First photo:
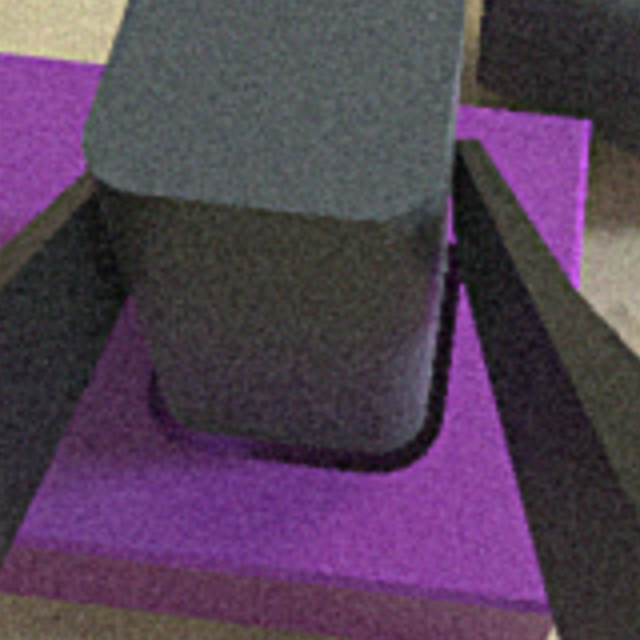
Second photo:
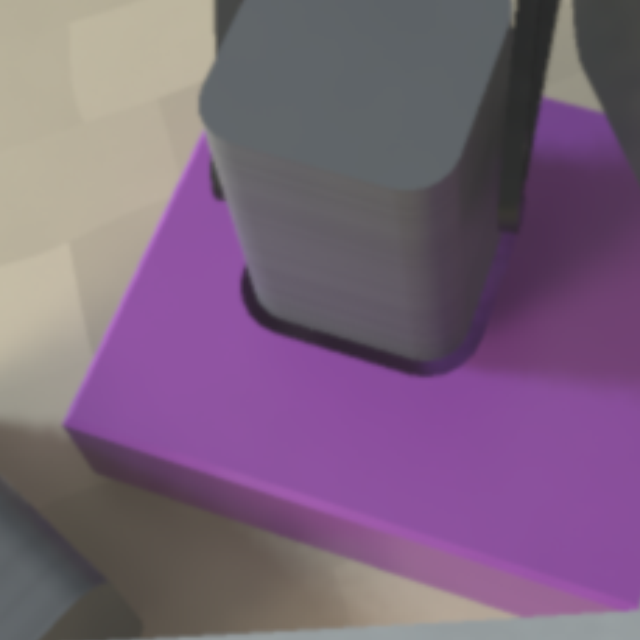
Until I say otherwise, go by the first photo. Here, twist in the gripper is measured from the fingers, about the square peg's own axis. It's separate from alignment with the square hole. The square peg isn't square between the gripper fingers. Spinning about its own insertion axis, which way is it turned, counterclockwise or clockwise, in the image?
clockwise

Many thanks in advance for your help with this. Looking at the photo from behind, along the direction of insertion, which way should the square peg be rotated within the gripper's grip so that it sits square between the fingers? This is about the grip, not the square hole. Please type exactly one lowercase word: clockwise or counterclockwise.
counterclockwise

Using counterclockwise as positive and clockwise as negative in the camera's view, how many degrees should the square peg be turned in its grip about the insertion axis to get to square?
+10°
